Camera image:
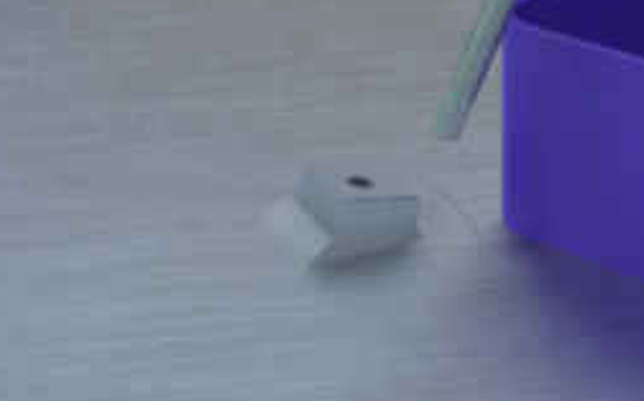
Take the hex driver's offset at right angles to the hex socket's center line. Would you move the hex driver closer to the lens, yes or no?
No
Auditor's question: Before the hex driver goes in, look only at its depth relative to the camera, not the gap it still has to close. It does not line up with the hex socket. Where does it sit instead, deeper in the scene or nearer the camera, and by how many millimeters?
Nearer the camera, 25.3 mm
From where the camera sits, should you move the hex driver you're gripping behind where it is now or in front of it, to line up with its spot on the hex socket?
Behind
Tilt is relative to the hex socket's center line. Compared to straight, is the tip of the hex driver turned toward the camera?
Yes
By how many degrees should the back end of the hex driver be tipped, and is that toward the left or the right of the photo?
13°, toward the left.
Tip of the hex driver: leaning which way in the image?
Left
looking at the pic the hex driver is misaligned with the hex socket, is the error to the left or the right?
to the right
